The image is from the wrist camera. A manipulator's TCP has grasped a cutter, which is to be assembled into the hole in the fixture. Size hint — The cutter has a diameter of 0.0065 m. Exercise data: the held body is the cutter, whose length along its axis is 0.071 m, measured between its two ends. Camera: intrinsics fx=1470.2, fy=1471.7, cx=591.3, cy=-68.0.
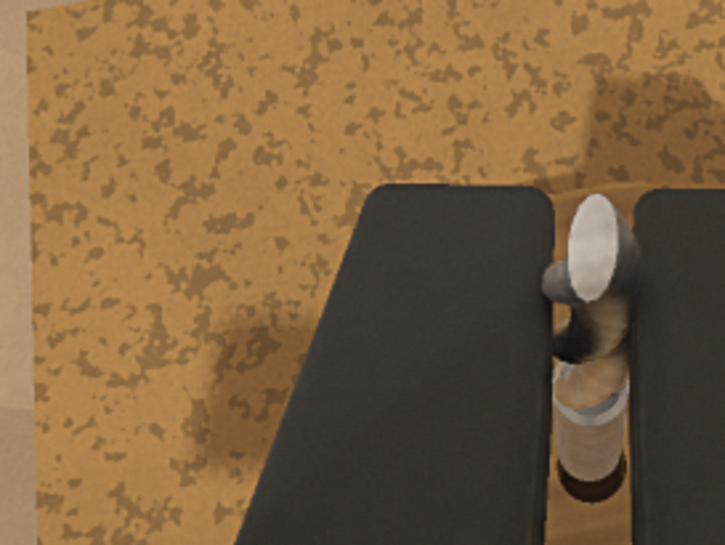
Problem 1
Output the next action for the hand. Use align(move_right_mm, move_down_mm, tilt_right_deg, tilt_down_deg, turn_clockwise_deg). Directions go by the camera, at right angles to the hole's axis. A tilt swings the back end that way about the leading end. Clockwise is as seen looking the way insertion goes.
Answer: align(0.3, 0.3, 0, 0, 0)
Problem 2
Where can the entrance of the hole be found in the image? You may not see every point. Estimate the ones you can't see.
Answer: [591, 465]
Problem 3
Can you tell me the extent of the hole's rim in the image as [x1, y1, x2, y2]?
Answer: [556, 429, 626, 503]
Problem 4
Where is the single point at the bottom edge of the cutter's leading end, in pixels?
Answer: [589, 475]
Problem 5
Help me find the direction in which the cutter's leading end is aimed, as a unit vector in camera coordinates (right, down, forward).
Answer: [0.00, 0.47, 0.88]
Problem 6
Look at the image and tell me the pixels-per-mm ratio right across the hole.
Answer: 9.4
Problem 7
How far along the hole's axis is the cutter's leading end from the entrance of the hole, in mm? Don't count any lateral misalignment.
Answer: Unclear from nearly end-on: about 0 to 15 mm. A side view would help.
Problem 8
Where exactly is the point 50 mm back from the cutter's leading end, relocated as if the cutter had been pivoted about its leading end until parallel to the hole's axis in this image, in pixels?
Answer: [591, 331]
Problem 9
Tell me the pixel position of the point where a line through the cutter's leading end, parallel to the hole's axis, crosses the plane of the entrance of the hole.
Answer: [589, 462]
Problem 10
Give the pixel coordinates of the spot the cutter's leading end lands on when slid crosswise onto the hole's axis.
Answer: [592, 451]
